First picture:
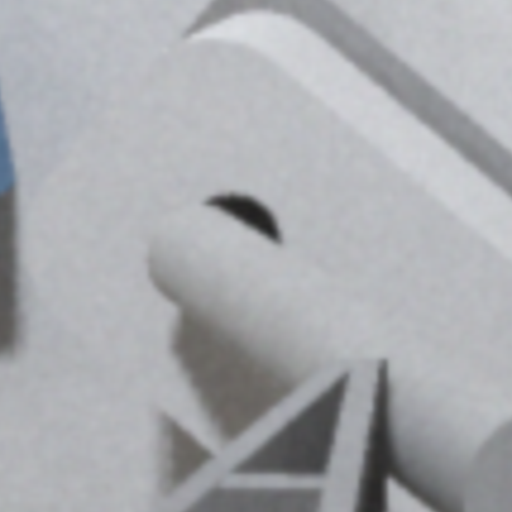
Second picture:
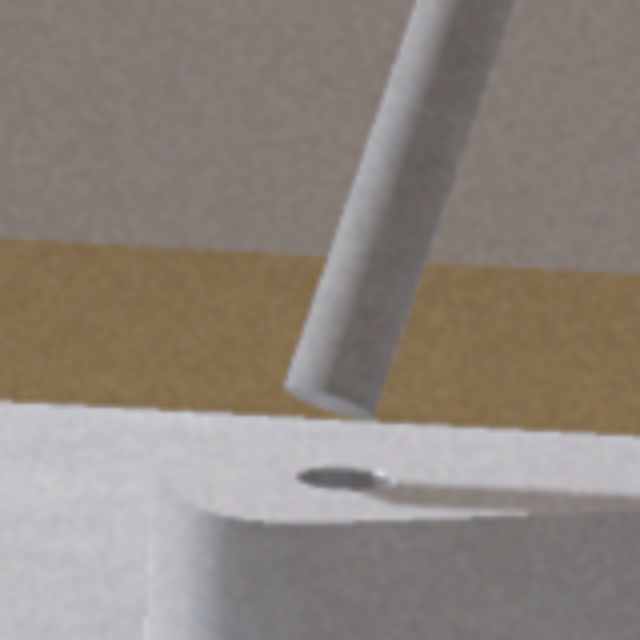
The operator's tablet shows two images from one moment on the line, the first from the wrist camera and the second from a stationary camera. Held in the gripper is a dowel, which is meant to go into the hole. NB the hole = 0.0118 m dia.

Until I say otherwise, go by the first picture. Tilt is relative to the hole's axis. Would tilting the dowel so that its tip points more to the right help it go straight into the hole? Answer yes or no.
yes
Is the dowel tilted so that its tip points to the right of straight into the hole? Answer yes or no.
no
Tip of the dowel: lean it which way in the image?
Right
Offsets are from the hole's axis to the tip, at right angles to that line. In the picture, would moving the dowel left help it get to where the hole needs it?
No
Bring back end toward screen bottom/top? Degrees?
Toward screen top, 3°
